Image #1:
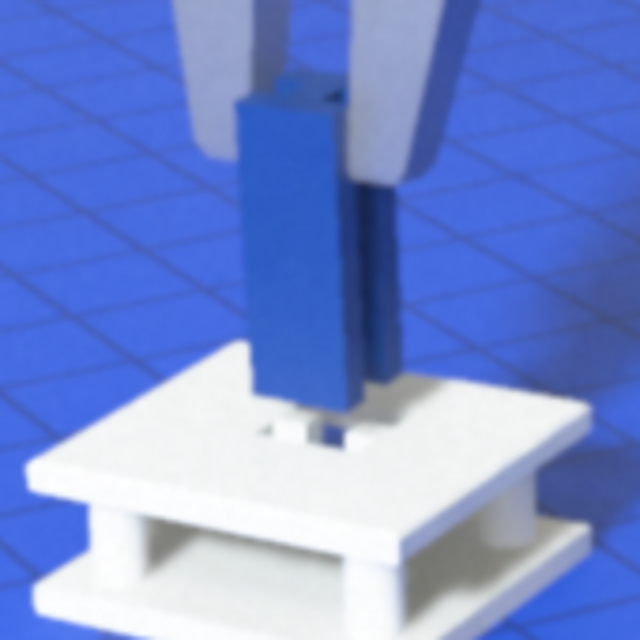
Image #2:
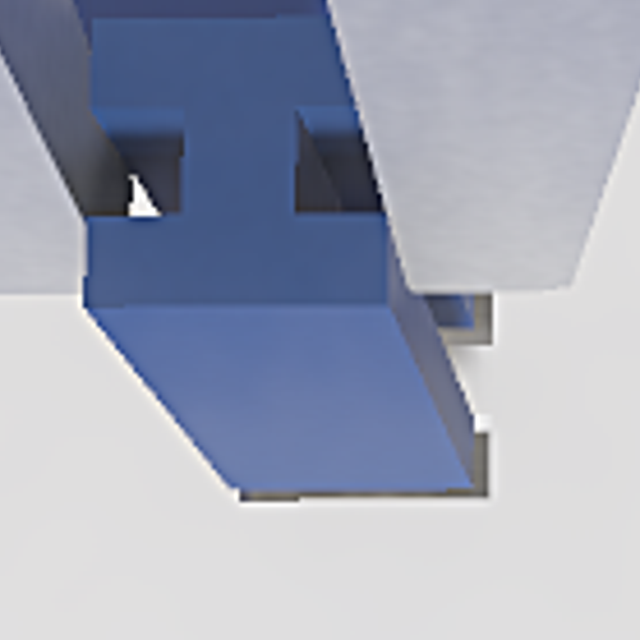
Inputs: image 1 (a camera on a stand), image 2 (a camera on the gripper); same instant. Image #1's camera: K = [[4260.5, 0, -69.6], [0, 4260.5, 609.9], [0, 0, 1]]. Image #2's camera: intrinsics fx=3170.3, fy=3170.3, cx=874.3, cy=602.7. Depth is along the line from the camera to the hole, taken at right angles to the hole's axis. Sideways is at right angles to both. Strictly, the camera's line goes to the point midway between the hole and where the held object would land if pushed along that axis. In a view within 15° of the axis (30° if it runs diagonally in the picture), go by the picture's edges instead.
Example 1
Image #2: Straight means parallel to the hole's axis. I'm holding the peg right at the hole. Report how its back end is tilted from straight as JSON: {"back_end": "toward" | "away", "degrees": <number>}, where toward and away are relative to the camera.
{"back_end": "toward", "degrees": 2}
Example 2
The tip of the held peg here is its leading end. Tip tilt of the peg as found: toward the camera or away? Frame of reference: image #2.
As found, the tip is tilted 2° away from the camera.
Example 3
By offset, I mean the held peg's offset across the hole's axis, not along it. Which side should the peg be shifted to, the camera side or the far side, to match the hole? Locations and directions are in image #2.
The far side, 1 mm.
